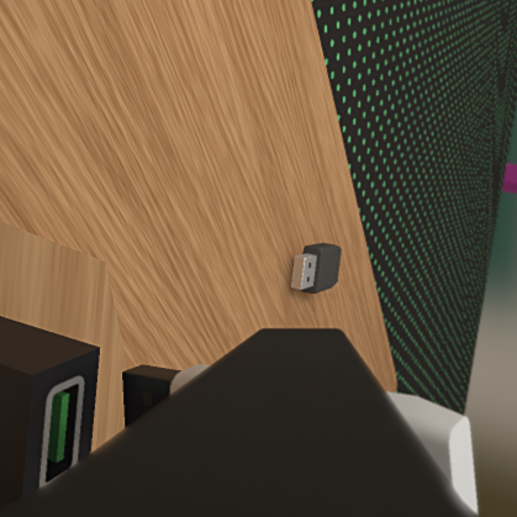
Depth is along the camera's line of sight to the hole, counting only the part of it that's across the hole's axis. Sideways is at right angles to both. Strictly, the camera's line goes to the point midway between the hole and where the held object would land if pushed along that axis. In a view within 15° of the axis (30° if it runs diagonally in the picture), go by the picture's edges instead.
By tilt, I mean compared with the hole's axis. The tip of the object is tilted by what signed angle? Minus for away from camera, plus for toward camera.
-14°
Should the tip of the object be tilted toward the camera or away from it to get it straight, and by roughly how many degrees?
Toward the camera, 14°
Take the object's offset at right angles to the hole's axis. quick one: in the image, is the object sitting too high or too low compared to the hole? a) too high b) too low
a
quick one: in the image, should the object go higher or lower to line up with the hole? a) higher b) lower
b
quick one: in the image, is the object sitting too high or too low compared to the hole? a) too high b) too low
a
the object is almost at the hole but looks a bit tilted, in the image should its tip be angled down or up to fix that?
its tip should be angled up.
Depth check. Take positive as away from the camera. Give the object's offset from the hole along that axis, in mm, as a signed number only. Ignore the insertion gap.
+10.1
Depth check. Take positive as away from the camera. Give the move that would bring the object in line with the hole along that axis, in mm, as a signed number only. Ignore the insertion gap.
-10.1
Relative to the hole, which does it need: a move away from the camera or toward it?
toward
